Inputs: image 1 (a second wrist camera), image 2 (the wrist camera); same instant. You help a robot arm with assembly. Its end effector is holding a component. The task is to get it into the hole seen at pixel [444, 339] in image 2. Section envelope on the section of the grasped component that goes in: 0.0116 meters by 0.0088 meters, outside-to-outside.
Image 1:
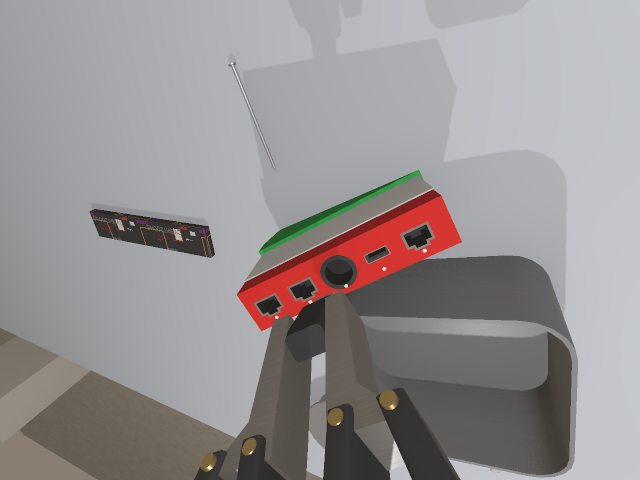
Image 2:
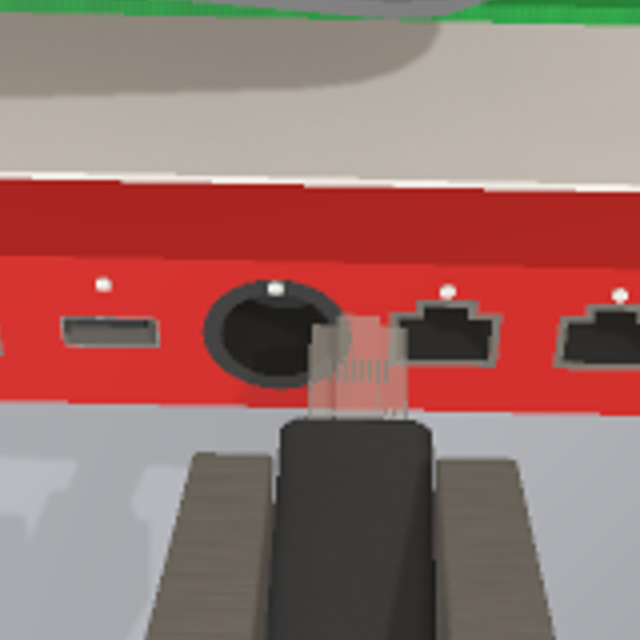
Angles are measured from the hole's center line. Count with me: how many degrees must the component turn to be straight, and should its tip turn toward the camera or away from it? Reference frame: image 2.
11 degrees, away from the camera.
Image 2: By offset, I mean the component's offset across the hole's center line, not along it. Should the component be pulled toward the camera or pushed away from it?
pushed
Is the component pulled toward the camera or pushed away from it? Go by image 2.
pulled
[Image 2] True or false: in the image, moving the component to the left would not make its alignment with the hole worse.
False
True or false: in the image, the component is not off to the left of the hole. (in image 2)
False
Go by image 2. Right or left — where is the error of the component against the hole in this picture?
Left
